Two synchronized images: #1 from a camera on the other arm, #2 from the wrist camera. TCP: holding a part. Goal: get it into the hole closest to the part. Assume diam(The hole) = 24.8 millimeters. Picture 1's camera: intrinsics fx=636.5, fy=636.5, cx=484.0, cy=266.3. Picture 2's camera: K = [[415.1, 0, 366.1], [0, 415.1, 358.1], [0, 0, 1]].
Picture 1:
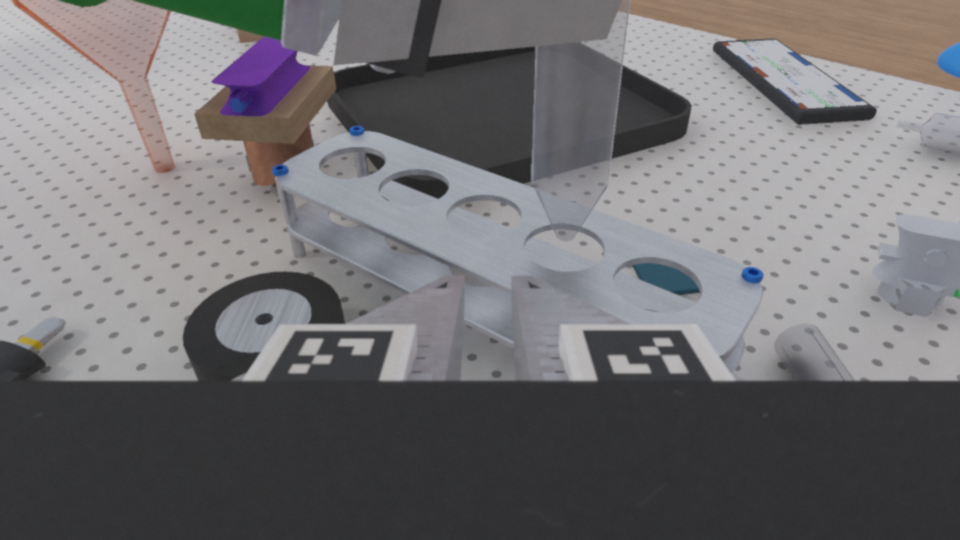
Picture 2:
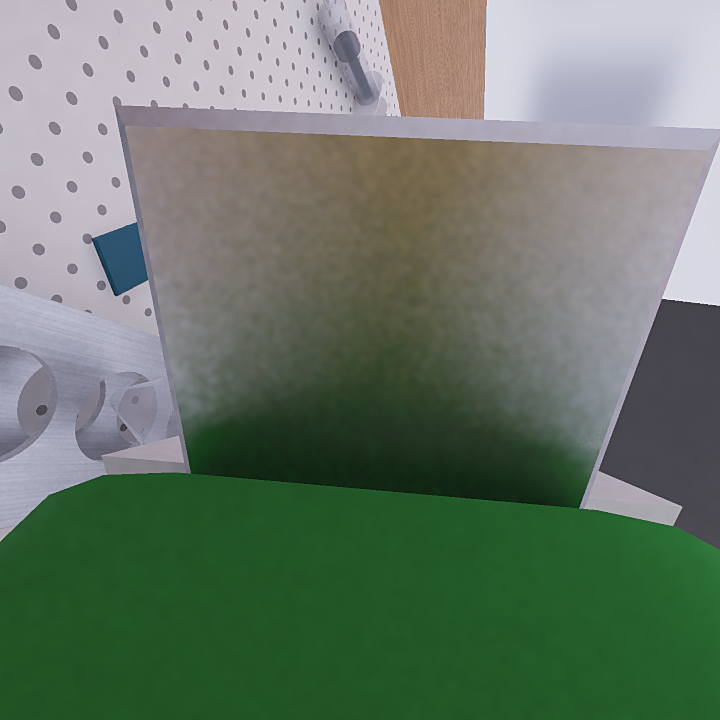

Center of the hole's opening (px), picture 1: [564, 246]
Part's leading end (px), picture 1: [565, 236]
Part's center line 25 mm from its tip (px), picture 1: [570, 165]
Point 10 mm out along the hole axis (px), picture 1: [566, 219]
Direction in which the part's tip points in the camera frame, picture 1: [0.02, 0.78, 0.62]
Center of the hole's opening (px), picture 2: [120, 416]
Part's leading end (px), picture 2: [119, 398]
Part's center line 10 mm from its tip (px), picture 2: [148, 407]
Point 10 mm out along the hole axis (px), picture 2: [149, 425]
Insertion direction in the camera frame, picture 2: [-0.93, -0.18, 0.31]
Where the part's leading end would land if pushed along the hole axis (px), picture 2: [118, 398]
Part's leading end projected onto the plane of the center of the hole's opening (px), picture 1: [565, 236]
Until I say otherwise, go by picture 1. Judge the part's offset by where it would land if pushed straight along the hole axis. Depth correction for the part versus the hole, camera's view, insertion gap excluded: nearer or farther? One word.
nearer
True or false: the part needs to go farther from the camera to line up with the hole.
False
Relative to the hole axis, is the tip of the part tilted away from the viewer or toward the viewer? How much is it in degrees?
Away, 1°
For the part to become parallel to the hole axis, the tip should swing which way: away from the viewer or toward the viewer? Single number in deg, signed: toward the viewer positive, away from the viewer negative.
+1
